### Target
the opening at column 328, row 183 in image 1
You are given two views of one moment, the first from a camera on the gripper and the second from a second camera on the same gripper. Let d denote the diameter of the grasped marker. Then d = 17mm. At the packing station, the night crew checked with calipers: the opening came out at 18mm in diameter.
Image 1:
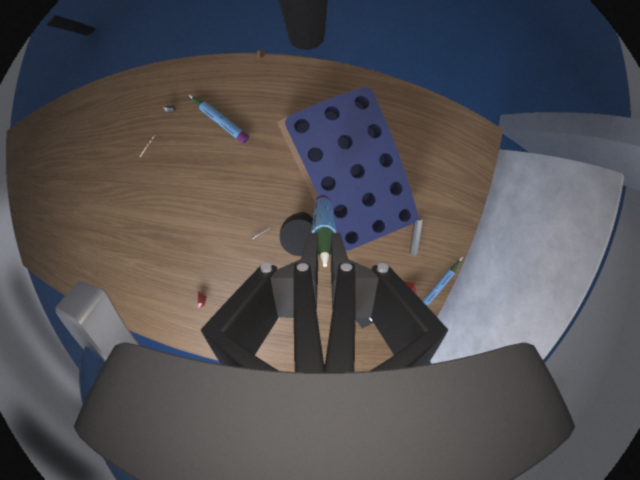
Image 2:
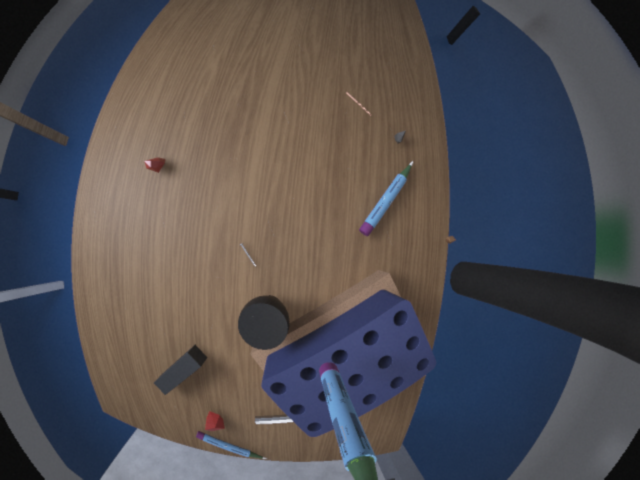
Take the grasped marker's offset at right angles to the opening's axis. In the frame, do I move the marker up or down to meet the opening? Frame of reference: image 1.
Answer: up
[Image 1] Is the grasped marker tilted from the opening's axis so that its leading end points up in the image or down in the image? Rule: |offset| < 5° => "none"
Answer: none
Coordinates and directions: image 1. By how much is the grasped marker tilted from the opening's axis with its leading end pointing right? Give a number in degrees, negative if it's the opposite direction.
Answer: 1.1
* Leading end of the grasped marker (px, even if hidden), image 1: [322, 202]
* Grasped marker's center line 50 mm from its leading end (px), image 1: [323, 213]
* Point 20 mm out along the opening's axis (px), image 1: [329, 185]
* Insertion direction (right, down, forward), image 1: [-0.03, -0.40, 0.92]
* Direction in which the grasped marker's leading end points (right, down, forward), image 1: [-0.01, -0.39, 0.92]
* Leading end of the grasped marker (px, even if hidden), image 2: [328, 369]
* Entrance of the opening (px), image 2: [339, 357]
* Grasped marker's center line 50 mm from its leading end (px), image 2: [338, 401]
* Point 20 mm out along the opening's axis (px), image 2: [343, 366]
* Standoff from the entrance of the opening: 33.2 mm
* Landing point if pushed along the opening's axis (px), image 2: [323, 353]
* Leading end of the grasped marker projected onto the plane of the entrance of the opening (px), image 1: [322, 196]
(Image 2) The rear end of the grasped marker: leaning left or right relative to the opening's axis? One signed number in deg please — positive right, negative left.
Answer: 0.5
